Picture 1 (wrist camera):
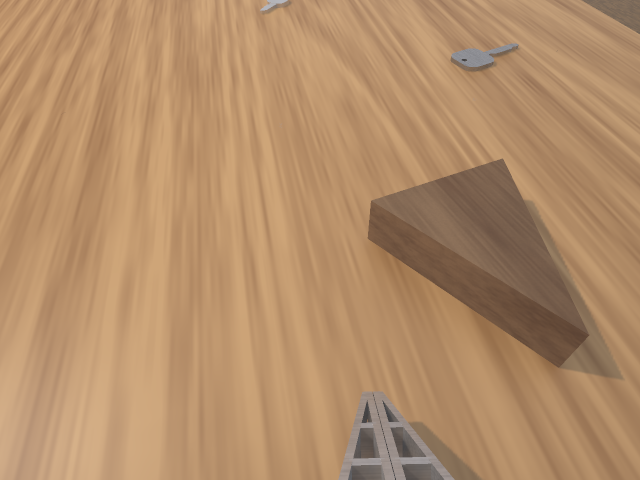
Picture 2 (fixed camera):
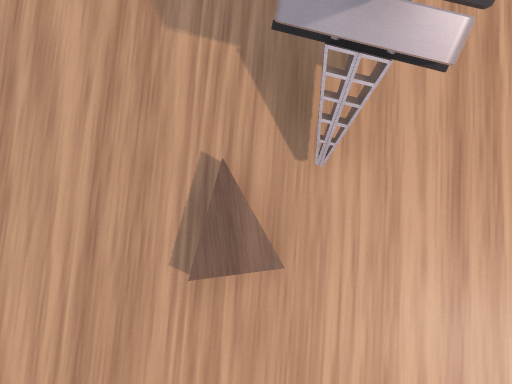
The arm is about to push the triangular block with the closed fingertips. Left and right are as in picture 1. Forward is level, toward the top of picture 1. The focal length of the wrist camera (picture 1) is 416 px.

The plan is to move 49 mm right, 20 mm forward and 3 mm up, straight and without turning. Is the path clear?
Yes

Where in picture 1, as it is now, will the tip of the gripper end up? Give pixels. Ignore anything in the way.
(512, 335)

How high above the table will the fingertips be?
18 mm

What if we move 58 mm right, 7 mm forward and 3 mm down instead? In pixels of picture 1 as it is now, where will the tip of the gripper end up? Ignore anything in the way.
(547, 379)

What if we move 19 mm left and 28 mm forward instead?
(313, 322)

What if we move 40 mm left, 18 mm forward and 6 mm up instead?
(248, 340)

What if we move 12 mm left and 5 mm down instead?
(334, 405)

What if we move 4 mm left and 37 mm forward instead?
(352, 299)
